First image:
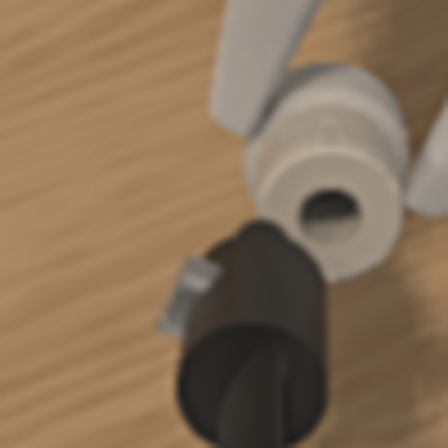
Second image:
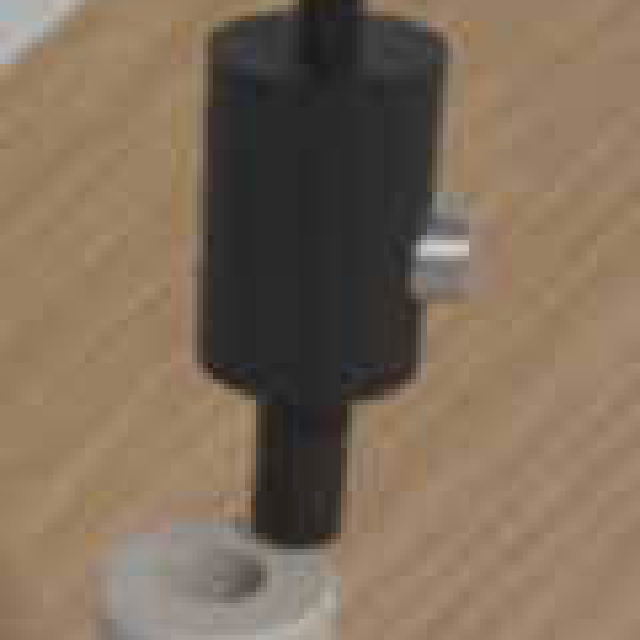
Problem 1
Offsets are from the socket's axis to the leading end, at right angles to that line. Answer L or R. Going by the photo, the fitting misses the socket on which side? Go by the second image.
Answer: R

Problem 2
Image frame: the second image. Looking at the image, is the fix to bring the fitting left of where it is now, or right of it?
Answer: The fix is to bring it left.

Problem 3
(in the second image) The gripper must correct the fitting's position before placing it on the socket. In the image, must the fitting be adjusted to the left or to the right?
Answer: To the left

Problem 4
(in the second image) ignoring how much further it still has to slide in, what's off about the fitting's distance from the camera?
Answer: it's too far
